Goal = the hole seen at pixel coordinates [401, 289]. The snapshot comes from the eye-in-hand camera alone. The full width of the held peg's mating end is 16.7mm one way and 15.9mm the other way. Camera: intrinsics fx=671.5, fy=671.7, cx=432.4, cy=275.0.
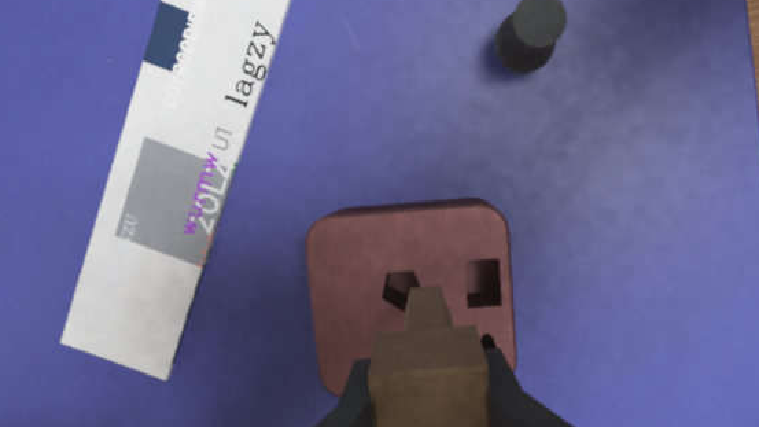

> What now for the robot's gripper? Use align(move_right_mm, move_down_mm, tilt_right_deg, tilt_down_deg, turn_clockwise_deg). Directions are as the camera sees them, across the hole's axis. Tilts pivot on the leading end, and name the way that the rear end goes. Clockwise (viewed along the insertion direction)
align(-11.2, 1.4, -2, -2, 0)
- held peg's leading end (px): [426, 305]
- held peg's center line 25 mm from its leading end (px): [427, 324]
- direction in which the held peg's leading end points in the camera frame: [-0.02, -0.19, 0.98]
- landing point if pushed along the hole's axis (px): [428, 286]
